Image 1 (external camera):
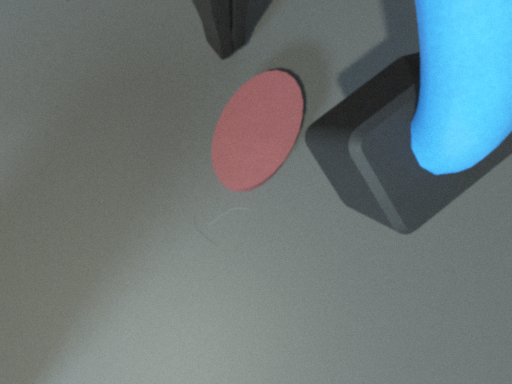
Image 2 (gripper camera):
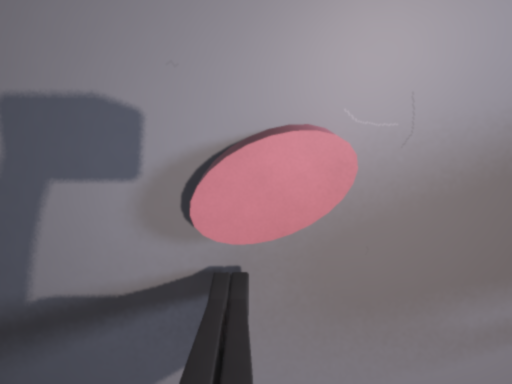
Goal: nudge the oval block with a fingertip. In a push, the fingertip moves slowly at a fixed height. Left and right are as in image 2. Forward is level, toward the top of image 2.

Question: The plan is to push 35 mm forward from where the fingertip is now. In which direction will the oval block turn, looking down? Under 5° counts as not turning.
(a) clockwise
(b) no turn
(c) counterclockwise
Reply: a
